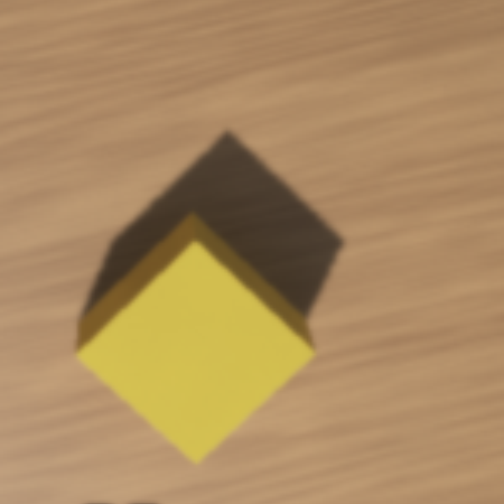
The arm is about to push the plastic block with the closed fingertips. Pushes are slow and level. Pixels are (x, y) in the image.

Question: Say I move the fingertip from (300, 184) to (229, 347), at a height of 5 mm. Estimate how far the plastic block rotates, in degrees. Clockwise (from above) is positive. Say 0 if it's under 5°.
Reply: 33
